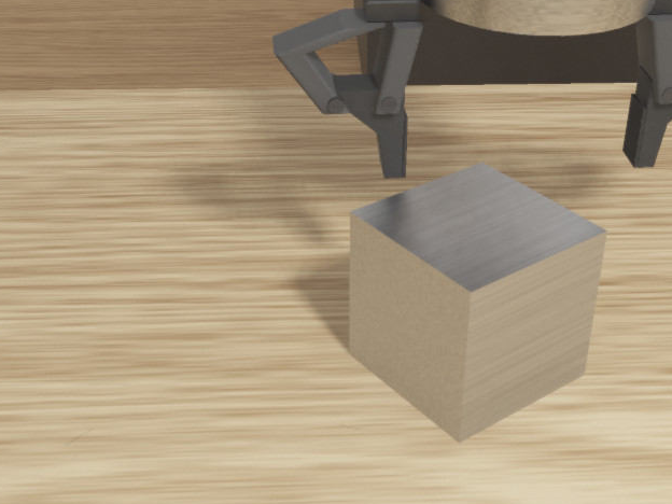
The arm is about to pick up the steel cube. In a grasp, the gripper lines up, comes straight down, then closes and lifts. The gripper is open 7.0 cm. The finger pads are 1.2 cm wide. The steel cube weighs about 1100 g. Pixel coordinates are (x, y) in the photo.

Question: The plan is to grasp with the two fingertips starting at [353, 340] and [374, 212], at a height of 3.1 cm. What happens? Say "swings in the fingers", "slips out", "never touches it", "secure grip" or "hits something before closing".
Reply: slips out
